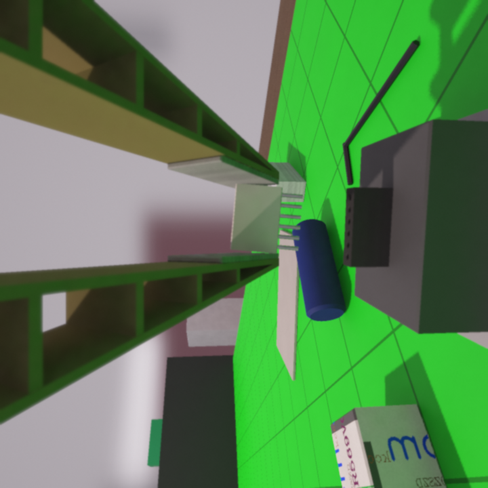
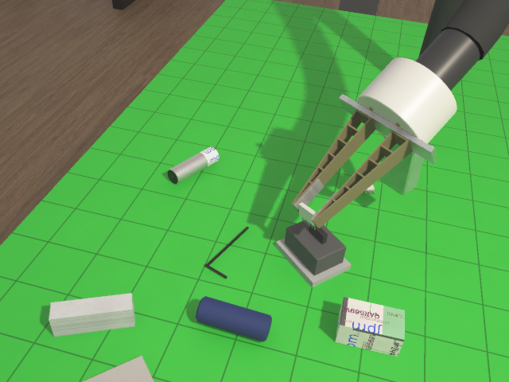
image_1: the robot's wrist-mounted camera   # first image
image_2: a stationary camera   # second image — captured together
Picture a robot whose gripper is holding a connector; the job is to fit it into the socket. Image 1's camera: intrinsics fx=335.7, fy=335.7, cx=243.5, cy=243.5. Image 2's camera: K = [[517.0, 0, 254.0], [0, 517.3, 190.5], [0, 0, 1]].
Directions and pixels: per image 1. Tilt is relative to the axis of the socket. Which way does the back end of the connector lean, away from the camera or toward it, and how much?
Away from the camera, 8 degrees.
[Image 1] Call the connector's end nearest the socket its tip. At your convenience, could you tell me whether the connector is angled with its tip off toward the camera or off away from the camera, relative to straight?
Toward
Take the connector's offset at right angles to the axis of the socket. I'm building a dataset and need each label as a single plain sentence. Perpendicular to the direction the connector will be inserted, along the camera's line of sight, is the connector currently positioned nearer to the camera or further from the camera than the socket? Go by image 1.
It is positioned further from the camera.
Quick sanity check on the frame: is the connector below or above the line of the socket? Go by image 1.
Above
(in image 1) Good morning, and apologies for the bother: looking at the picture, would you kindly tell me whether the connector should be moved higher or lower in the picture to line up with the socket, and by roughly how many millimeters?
Lower, by 1 mm
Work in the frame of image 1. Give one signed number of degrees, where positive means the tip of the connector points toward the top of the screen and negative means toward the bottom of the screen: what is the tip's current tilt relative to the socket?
-4
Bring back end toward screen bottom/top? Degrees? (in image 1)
Toward screen bottom, 4°
